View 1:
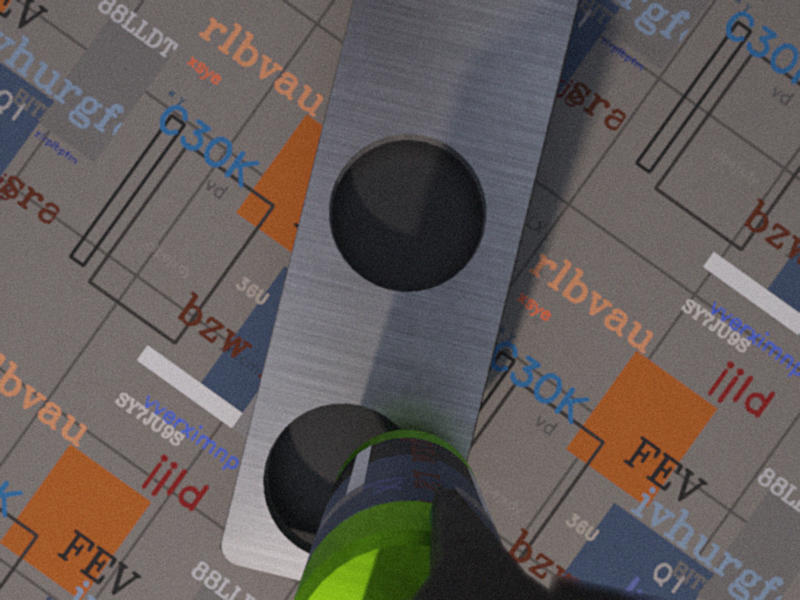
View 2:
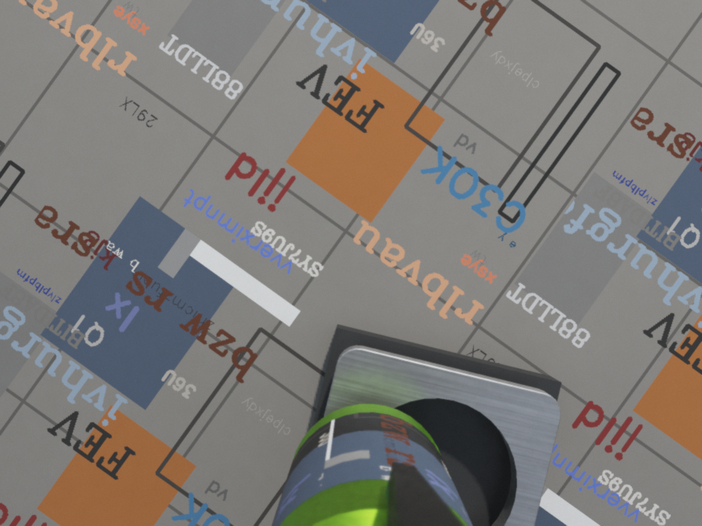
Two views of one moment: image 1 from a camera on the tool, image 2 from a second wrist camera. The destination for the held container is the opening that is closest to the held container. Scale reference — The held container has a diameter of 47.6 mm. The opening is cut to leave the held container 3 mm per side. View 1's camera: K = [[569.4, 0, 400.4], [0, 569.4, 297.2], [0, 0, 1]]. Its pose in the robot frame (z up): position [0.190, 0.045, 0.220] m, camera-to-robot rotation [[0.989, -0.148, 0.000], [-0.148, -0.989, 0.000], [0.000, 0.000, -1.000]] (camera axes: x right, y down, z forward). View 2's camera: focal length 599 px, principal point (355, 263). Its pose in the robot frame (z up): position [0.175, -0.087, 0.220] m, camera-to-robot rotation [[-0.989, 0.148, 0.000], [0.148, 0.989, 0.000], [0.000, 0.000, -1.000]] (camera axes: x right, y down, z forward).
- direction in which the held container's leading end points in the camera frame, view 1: [0.00, 0.00, 1.00]
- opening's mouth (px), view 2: (433, 481)
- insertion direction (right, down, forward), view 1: [0.00, 0.00, 1.00]

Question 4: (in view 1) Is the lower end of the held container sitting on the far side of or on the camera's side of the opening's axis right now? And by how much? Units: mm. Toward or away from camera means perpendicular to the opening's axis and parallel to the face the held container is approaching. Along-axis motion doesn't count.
1 mm to the far side
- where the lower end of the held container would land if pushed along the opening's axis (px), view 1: (405, 492)
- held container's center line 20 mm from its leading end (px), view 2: (368, 505)
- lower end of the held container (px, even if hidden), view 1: (405, 501)

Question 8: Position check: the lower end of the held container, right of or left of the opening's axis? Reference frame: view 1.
right
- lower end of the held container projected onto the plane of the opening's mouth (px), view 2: (366, 470)
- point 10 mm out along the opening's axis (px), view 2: (438, 493)
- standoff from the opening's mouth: 8 mm
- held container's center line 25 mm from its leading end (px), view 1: (406, 533)
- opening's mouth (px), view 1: (342, 482)
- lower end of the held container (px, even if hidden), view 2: (367, 479)
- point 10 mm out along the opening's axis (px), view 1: (338, 492)
